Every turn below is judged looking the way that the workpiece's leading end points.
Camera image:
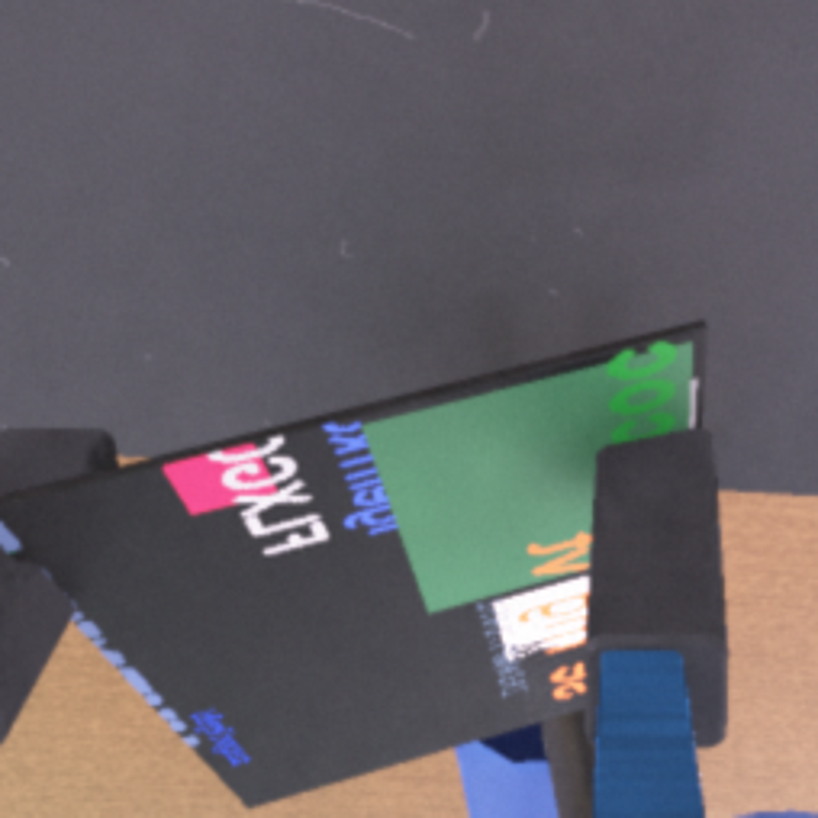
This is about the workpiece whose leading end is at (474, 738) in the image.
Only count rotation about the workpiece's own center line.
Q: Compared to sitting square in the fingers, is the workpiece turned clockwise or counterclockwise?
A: Counterclockwise
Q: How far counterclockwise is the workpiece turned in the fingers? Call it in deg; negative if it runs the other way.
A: 16
